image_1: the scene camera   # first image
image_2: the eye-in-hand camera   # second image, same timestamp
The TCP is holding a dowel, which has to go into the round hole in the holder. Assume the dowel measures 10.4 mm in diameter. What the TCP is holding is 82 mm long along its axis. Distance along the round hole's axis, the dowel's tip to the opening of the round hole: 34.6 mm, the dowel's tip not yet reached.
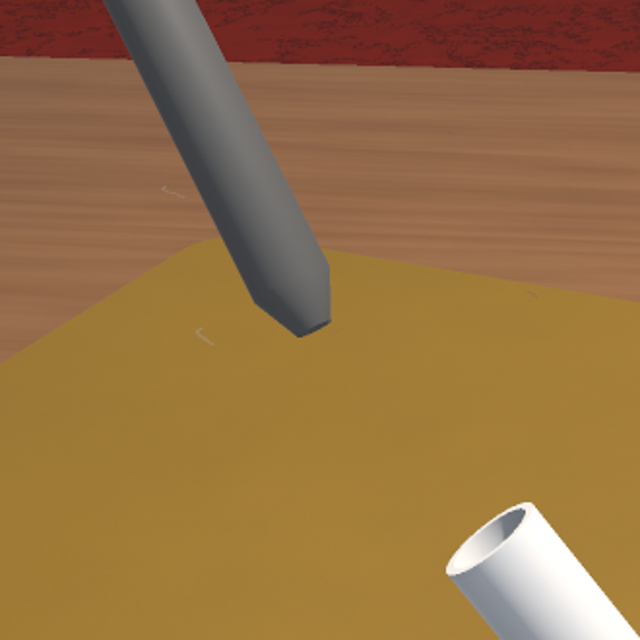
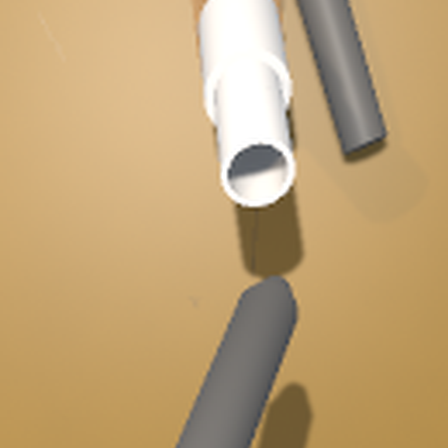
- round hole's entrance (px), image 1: (489, 538)
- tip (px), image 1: (314, 329)
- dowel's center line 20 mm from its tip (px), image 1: (242, 186)
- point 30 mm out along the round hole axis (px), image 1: (341, 354)
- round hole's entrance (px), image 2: (257, 172)
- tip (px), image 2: (277, 287)
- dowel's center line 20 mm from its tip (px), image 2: (246, 364)
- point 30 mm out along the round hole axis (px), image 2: (270, 270)
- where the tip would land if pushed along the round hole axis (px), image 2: (261, 173)
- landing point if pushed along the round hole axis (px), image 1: (486, 542)

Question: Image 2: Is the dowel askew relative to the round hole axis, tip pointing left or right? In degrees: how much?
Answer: 19° right

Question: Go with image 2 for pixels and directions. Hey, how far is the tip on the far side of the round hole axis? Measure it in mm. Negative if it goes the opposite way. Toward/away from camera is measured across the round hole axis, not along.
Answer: 0

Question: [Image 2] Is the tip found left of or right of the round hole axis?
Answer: right
